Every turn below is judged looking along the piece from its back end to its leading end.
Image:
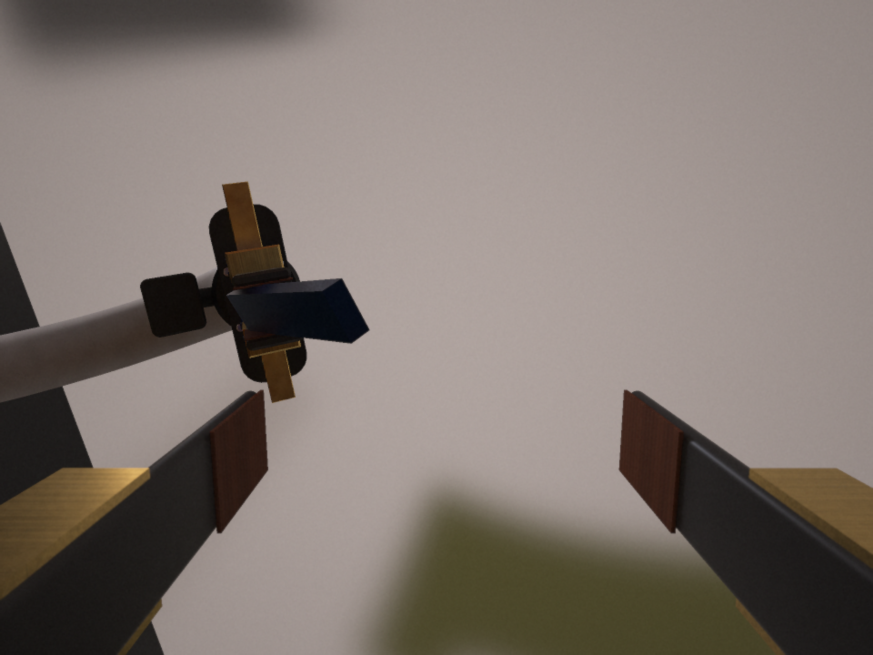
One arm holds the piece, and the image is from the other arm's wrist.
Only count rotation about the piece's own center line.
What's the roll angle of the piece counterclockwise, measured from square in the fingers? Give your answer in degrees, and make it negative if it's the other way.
-19
